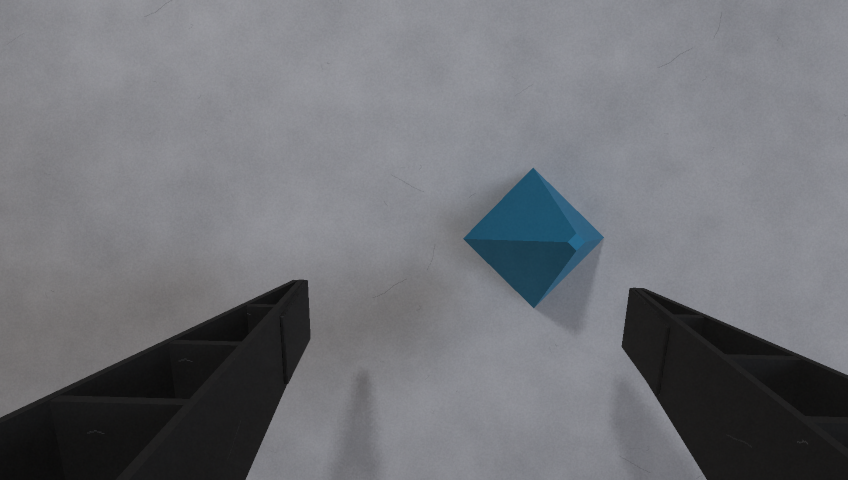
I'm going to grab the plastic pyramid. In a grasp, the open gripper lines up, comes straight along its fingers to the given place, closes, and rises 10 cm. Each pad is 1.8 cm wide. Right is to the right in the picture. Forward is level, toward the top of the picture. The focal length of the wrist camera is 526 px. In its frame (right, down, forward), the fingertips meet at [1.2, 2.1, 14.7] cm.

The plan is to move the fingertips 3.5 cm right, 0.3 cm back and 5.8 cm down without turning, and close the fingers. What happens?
It slips out as the fingers close.

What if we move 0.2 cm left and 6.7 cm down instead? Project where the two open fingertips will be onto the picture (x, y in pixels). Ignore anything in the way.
[344, 284] and [560, 289]

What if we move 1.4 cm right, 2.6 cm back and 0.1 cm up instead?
[359, 403] and [678, 412]
